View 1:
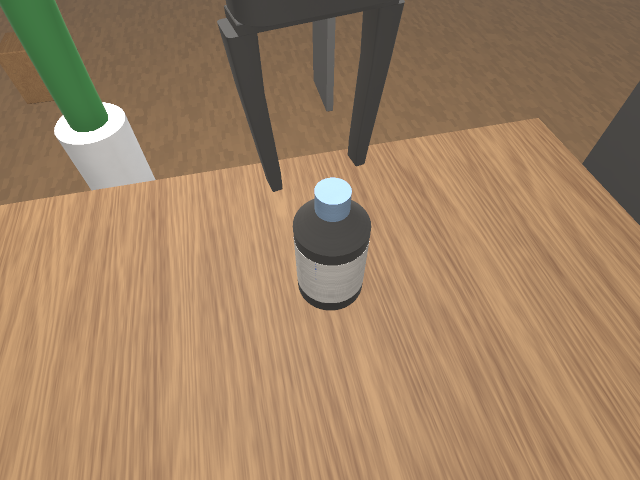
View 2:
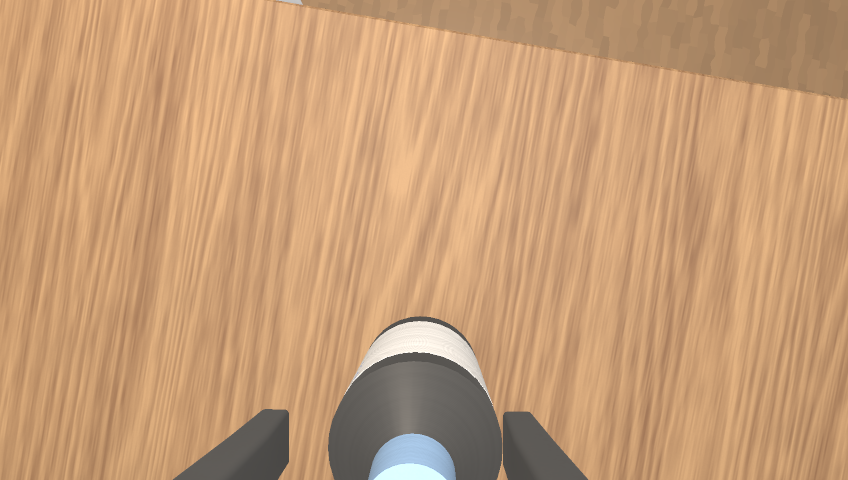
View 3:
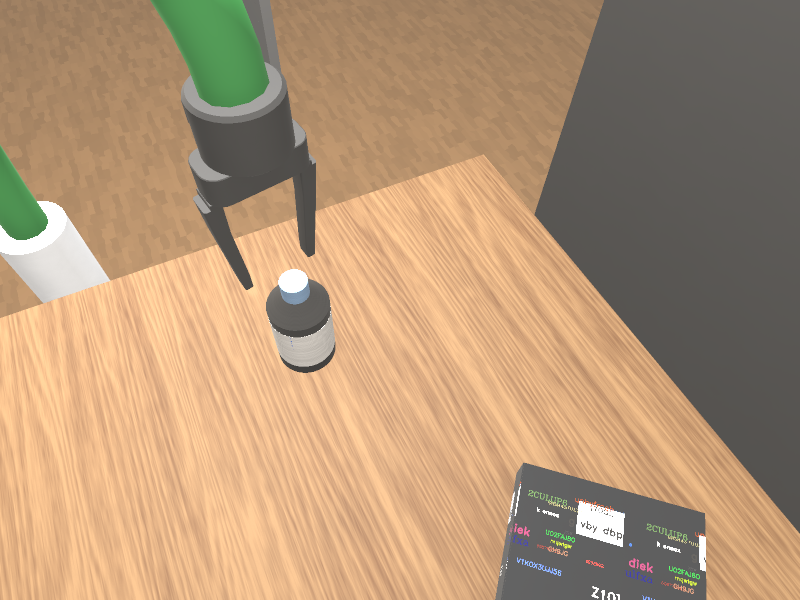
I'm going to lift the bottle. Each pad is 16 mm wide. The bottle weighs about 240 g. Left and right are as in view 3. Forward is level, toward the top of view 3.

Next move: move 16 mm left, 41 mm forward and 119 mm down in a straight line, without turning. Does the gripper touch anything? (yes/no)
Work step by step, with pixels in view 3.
Path of the gripper's tip: (277, 266) to (282, 299)
Height above the table: 133 mm to 14 mm
Nothing is in the way.
Answer: no
